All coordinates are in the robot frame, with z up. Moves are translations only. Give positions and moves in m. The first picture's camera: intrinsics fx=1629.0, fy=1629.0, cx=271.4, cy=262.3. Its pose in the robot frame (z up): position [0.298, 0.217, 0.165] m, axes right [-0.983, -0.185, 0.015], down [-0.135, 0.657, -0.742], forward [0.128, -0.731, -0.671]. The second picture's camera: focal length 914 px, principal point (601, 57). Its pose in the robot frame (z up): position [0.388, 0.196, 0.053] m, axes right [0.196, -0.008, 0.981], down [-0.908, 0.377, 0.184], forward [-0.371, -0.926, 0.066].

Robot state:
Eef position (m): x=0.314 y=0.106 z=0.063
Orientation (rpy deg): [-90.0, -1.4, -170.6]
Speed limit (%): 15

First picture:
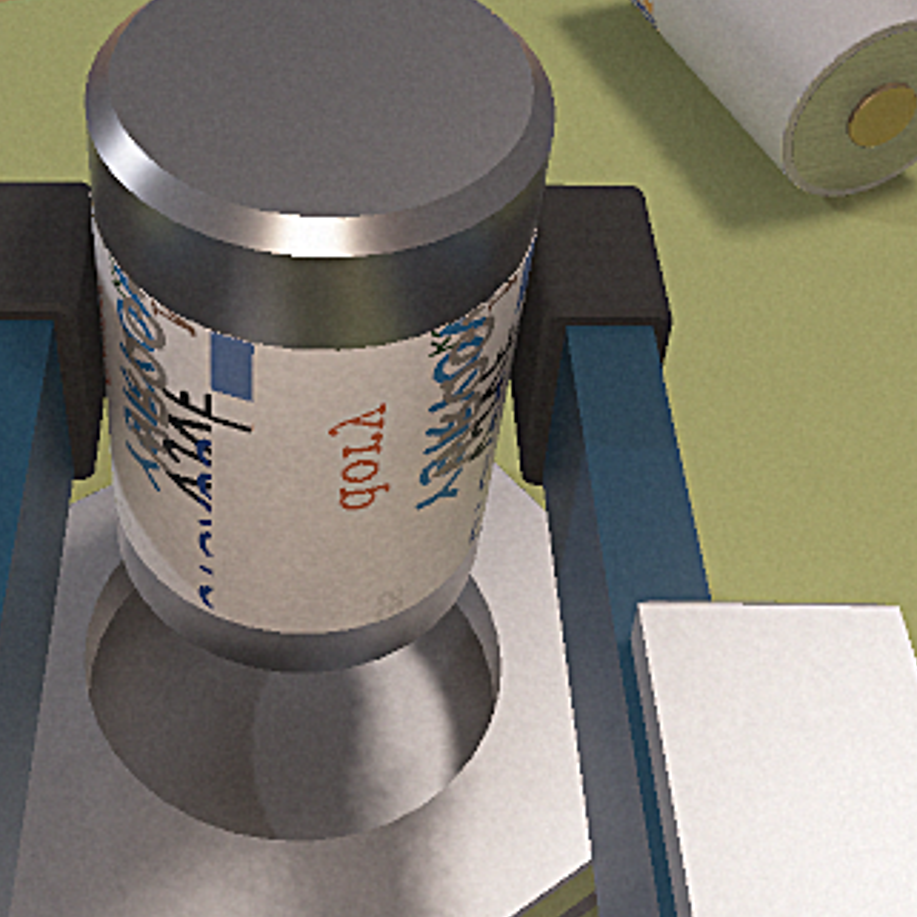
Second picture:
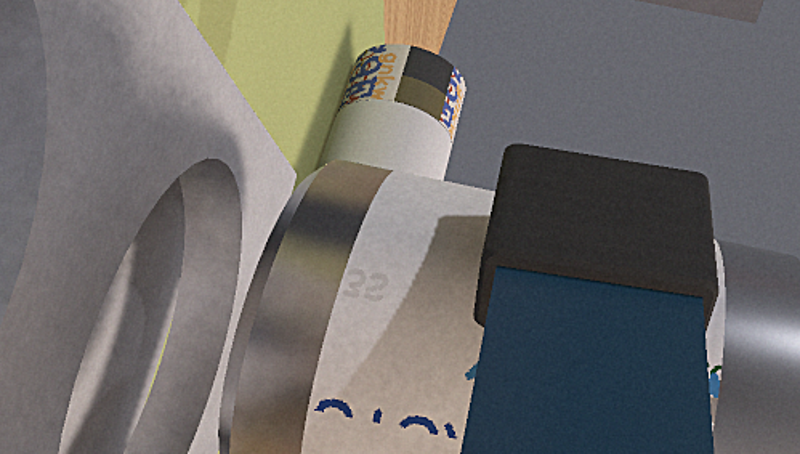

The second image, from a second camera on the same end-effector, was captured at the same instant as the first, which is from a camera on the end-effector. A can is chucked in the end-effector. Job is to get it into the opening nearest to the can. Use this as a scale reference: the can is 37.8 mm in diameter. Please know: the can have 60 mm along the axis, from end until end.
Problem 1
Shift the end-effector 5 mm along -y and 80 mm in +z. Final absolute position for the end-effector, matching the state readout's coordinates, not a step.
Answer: x=0.314 y=0.101 z=0.143
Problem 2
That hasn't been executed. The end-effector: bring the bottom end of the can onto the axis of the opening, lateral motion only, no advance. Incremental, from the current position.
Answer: x=-0.001 y=0.008 z=0.000
